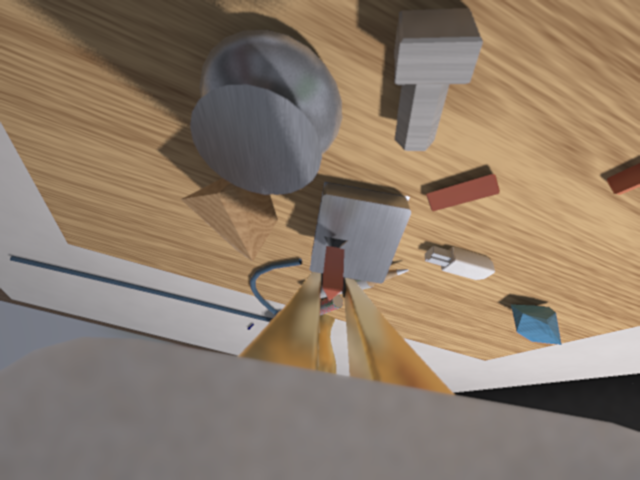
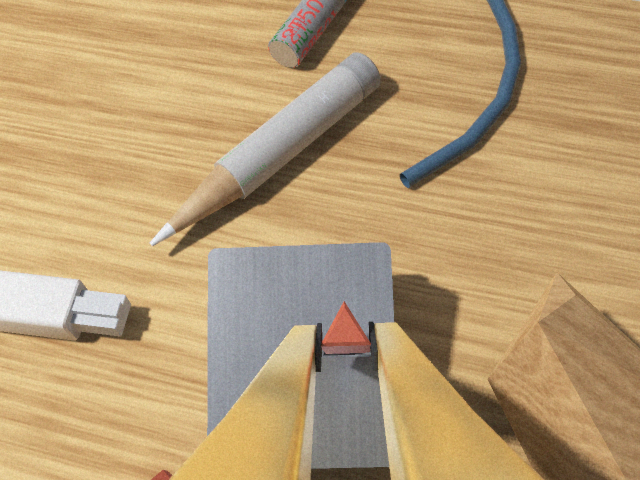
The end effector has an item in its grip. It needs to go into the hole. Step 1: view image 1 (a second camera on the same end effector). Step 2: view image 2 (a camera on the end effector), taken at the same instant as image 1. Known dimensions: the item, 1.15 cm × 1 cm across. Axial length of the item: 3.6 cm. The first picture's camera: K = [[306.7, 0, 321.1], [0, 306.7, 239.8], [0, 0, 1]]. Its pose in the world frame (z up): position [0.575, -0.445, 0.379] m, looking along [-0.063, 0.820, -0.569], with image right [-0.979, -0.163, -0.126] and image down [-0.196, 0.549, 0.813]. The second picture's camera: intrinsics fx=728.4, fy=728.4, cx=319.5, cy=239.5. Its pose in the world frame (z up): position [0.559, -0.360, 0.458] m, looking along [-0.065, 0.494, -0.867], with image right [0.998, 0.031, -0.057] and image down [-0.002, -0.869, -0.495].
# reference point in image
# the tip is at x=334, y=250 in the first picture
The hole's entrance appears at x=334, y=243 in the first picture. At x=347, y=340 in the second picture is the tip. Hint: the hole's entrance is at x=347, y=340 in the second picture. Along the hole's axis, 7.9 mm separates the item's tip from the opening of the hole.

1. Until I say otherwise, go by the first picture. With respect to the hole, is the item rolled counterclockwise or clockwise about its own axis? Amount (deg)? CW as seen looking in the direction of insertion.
0°
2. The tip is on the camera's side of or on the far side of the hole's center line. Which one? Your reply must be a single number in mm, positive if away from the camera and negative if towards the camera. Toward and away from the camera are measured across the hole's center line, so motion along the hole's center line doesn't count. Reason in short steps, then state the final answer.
Tip at x=334, y=250, hole at x=334, y=243
Gap along the axis ≈ 7.9 mm
Pushed straight in, it lands at x=335, y=243
Its miss has a component of 0.9 px towards the camera
Scale that way ≈ 1.23 px/mm
Offset = 0.9 / 1.23 = 0.7 mm
Final answer: -0.7
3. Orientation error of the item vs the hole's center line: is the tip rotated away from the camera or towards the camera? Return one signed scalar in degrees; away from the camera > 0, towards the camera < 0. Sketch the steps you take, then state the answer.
If it were straight, the item would be seen about 39° from end-on
It's seen about 39° from end-on
Its back end leans 39 - 39 = 0°
Final answer: 0
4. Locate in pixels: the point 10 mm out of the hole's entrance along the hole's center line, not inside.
x=334, y=253
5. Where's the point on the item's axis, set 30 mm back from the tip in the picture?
x=331, y=285
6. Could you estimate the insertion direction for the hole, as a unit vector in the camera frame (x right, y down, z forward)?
[0.08, -0.60, 0.80]
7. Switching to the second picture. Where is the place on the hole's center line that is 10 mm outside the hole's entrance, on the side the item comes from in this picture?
x=347, y=337
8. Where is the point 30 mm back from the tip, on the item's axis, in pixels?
x=345, y=332
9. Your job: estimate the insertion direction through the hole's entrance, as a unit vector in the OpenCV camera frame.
[0.05, 0.20, 0.98]
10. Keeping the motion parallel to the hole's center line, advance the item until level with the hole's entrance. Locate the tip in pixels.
x=347, y=342
